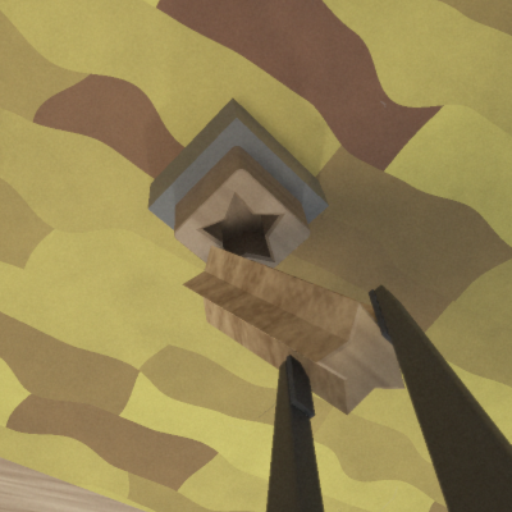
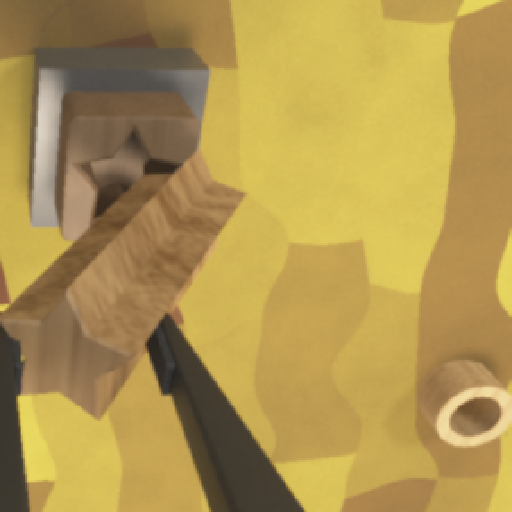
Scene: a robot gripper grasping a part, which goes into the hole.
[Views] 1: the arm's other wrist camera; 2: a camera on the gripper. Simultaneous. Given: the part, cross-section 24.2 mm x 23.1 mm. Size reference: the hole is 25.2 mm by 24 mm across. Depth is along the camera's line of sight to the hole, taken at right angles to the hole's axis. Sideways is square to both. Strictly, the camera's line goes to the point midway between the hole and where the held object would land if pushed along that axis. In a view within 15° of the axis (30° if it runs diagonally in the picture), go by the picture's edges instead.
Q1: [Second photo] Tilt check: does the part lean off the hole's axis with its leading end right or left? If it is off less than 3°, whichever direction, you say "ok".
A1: right
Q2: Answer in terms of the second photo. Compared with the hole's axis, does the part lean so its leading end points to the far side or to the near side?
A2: far side
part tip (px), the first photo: (219, 283)
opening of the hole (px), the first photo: (242, 234)
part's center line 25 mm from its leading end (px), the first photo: (253, 300)
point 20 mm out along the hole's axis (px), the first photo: (247, 265)
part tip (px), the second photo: (192, 198)
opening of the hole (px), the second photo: (128, 182)
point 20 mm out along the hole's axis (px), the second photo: (141, 216)
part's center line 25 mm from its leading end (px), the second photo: (161, 236)
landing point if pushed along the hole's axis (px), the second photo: (180, 177)
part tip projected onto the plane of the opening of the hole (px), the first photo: (218, 263)
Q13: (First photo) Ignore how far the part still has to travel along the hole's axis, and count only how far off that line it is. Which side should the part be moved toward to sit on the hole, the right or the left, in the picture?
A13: right
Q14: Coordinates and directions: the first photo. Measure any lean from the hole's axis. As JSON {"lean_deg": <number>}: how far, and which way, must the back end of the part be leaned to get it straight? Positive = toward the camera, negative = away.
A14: {"lean_deg": -16}
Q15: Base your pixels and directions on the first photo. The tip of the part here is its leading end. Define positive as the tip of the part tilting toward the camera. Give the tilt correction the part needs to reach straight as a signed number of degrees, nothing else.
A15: 16
